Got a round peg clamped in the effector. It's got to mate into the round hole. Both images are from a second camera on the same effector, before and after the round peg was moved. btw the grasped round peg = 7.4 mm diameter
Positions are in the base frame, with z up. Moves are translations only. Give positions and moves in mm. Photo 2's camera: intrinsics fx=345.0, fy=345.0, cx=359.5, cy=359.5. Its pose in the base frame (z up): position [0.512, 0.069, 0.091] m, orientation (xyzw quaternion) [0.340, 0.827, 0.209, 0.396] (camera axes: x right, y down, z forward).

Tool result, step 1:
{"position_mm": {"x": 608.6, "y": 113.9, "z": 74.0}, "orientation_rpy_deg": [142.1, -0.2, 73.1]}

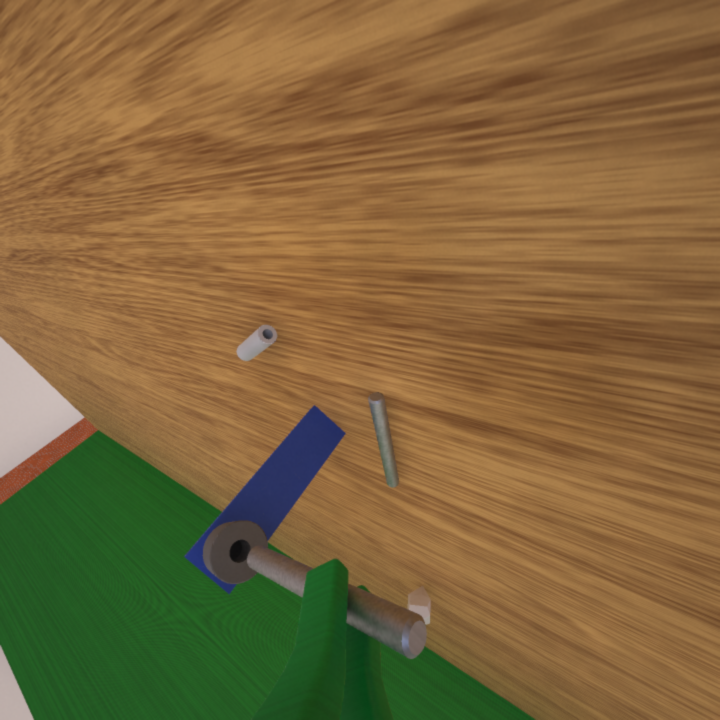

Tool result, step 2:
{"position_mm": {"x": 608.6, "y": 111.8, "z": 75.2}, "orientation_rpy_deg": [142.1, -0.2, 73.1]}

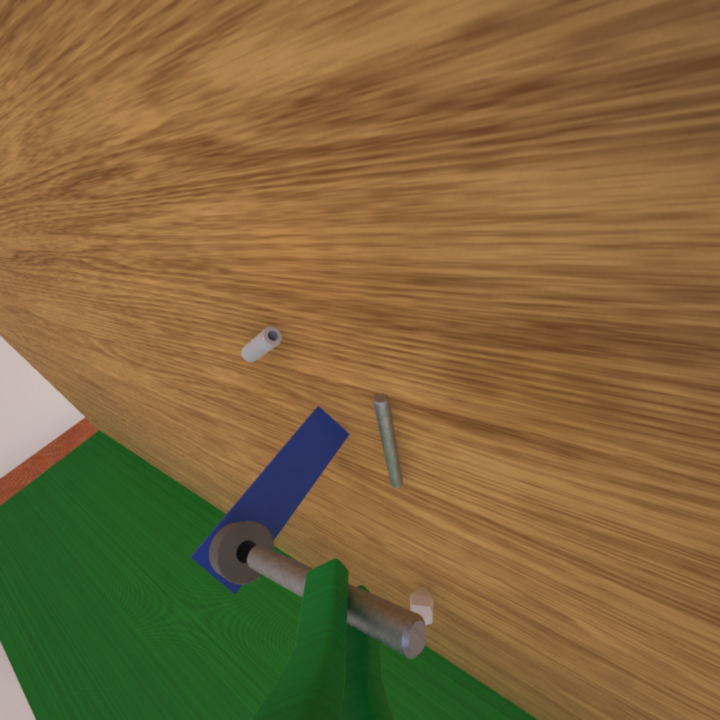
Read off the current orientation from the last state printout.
[142.1, -0.2, 73.1]

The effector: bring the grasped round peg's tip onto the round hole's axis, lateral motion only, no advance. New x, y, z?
{"x": 608.6, "y": 110.5, "z": 74.9}

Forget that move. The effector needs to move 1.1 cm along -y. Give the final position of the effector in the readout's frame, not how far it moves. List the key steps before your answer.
Now at {"x": 608.6, "y": 111.8, "z": 75.2}
Move by {"x": 0.0, "y": -11.0, "z": 0.0}
x: 608.6 + 0.0 = 608.6
y: 111.8 - 11.0 = 100.8
z: 75.2 + 0.0 = 75.2
Final answer: {"x": 608.6, "y": 100.8, "z": 75.2}
